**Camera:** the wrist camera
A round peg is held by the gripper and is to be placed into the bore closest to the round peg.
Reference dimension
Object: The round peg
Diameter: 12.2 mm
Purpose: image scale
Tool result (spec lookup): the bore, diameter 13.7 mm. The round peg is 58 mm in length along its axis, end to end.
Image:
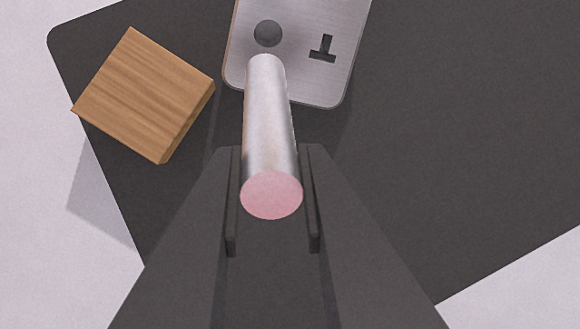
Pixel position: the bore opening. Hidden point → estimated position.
[268, 34]
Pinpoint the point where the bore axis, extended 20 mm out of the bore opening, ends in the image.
[268, 39]
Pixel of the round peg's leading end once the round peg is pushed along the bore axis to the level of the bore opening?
[265, 39]
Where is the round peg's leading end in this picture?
[264, 71]
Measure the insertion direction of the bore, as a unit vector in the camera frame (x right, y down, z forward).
[-0.04, -0.28, 0.96]
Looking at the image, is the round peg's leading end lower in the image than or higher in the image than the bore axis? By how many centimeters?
0.24 cm lower
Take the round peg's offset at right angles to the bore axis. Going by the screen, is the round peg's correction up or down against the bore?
The correction is up on the screen.
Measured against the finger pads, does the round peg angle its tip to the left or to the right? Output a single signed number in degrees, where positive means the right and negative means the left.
-0.8
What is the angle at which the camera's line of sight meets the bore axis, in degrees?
6.7
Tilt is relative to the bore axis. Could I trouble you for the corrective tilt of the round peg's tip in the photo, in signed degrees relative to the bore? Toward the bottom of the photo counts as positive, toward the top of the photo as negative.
+12.7°
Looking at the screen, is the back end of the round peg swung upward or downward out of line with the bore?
downward
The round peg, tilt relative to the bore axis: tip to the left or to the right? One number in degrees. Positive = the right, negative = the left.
-1.4
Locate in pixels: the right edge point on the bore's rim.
[282, 34]
